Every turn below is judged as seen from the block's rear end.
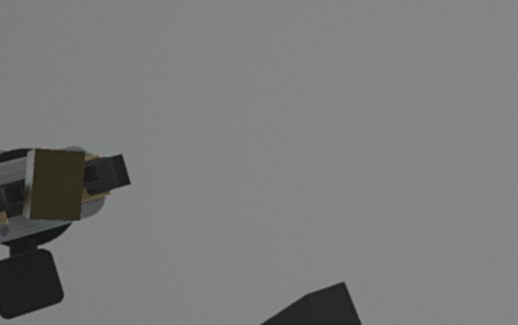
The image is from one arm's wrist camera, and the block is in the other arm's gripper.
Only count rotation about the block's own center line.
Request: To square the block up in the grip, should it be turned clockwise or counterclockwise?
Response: clockwise
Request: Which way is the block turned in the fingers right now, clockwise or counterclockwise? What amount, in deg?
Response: 19° counterclockwise
